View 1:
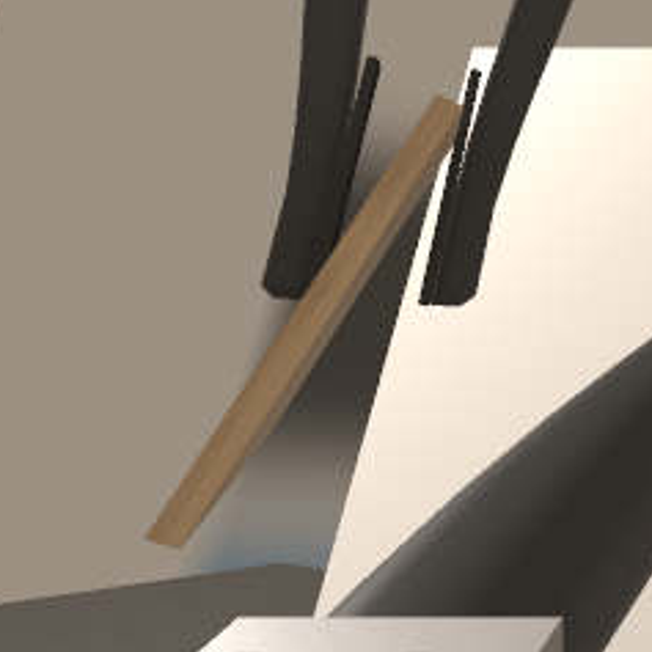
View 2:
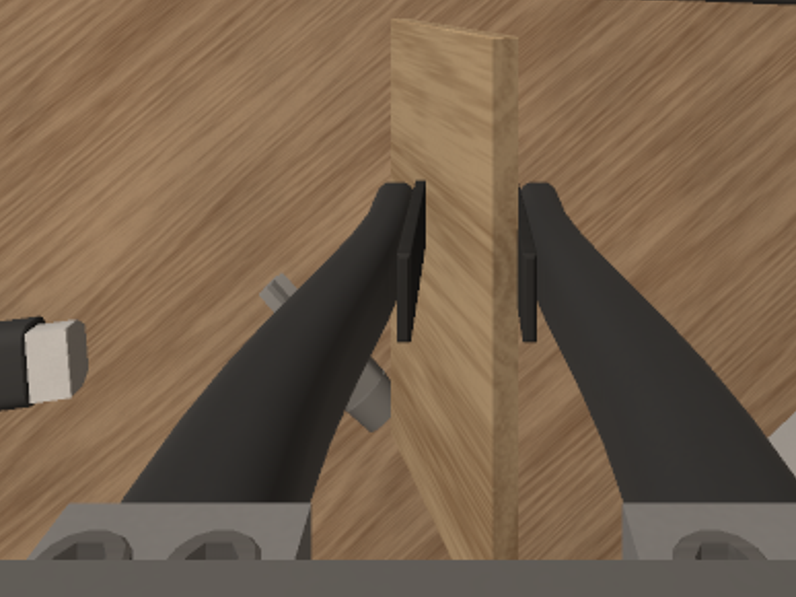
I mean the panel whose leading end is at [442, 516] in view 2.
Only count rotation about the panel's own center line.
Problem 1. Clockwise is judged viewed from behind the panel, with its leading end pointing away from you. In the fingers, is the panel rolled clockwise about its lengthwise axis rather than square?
no
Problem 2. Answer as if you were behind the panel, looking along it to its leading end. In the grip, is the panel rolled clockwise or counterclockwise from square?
counterclockwise
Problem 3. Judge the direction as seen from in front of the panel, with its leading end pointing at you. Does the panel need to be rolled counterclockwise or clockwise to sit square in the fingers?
counterclockwise
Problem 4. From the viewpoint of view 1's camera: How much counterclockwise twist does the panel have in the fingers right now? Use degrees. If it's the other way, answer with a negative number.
-19
